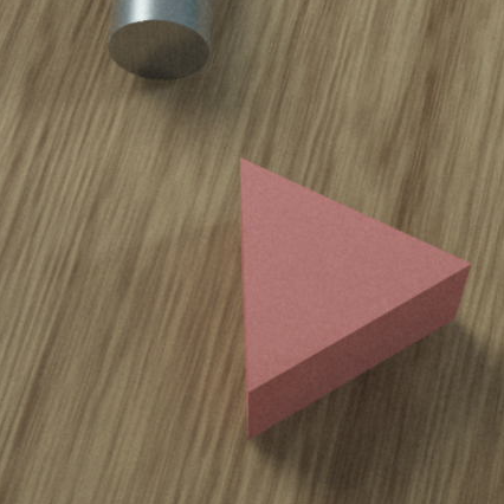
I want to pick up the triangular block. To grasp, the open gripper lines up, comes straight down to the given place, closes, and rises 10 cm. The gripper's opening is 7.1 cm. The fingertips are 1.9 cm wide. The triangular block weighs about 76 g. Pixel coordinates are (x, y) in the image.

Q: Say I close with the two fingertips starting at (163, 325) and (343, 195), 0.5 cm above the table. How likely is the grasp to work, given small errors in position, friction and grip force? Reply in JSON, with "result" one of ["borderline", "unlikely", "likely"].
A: {"result": "borderline"}
